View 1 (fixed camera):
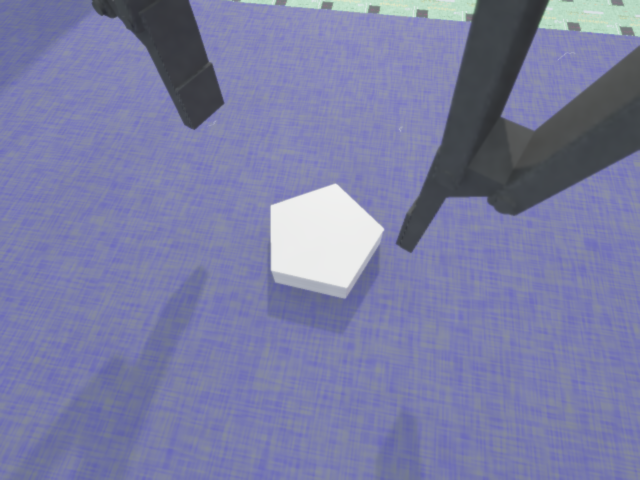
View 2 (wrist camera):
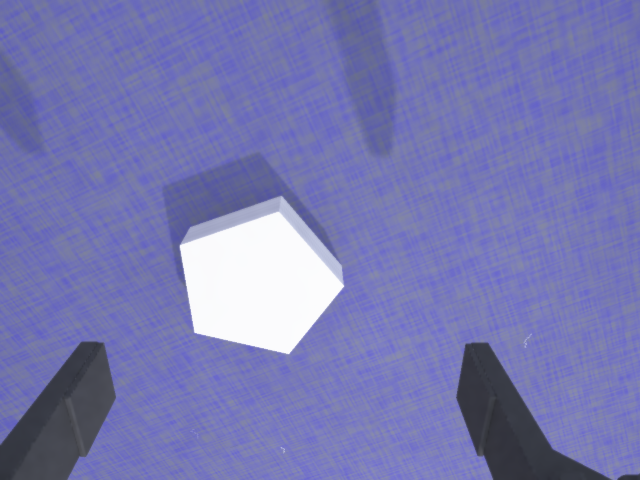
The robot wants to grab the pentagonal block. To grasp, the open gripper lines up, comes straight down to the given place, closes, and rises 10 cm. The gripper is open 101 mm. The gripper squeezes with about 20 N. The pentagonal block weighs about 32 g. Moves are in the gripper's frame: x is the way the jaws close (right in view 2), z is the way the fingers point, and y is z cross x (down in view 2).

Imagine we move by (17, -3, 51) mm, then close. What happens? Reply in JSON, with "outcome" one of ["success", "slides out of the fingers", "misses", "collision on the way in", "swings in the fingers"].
{"outcome": "collision on the way in"}
